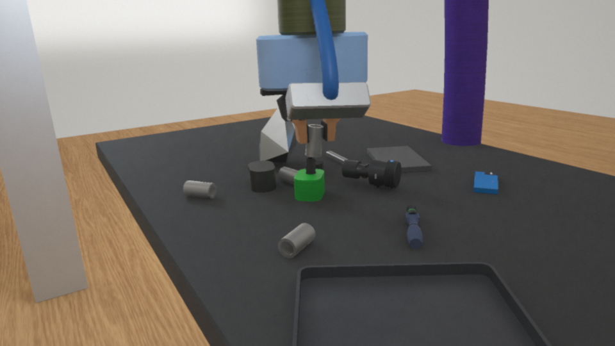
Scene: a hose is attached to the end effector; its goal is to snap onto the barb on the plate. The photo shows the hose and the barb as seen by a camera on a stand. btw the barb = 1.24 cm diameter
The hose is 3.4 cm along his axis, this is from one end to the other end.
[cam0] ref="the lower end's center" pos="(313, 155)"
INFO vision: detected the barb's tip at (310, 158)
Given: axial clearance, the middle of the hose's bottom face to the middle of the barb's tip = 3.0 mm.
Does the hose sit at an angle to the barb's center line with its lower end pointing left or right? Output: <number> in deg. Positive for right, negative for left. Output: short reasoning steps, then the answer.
Lower end at (313, 155)
30 mm back along its center line: (315, 129)
If it were straight, that would be at (312, 129)
The difference has a component of 3.0 px right
At about 0.89 px/mm, that's 3.0 / 0.89 = 3.4 mm
Its top leans asin(3.4 / 30) = 7° that way, so its lower end points left
=> -7
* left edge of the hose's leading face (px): (305, 154)
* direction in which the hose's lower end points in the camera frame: [-0.08, 0.95, 0.29]
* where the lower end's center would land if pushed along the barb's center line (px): (313, 158)
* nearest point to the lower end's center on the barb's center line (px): (310, 155)
